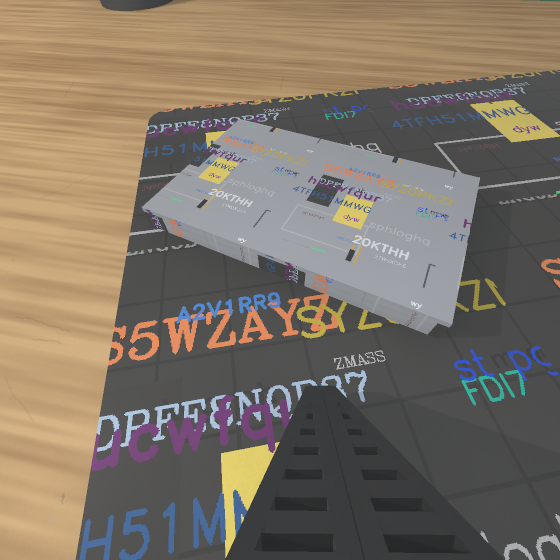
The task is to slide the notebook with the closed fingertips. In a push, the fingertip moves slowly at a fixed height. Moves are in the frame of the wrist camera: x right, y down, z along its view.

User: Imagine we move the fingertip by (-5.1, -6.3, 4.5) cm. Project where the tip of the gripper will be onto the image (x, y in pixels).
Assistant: (194, 214)

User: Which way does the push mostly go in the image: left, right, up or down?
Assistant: up

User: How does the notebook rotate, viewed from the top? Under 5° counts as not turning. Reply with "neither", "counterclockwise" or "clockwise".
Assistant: clockwise
